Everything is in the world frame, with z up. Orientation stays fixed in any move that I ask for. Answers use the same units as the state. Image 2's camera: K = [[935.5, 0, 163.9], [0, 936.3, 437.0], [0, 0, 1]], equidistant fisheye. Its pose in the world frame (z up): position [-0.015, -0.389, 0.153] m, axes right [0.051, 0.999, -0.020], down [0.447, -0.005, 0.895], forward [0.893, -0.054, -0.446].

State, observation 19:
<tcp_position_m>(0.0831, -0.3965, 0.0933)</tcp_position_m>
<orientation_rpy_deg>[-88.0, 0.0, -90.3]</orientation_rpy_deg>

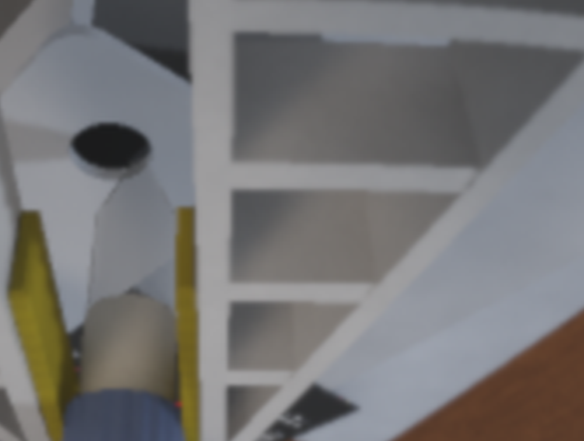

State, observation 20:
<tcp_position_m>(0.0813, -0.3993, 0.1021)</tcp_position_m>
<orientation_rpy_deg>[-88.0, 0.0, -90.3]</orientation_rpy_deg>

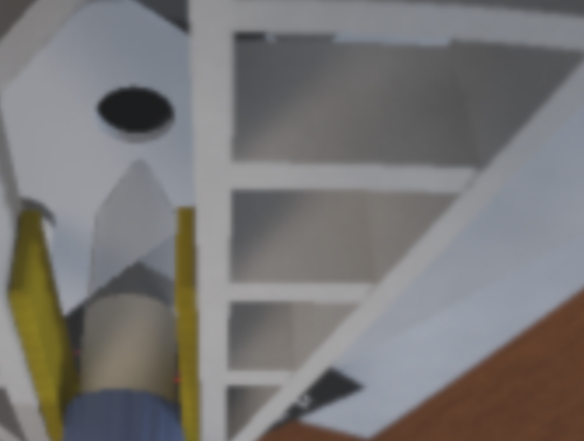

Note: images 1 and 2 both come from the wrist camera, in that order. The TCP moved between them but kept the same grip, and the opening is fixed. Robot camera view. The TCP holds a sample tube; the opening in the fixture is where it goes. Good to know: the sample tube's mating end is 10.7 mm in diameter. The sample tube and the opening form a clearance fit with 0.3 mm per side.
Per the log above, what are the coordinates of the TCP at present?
(0.0813, -0.3993, 0.1021)

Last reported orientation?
[-88.0, 0.0, -90.3]

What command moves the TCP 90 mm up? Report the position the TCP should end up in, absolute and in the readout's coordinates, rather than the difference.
(0.0813, -0.3993, 0.1921)

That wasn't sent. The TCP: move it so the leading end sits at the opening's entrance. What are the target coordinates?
(0.0827, -0.4006, 0.0908)
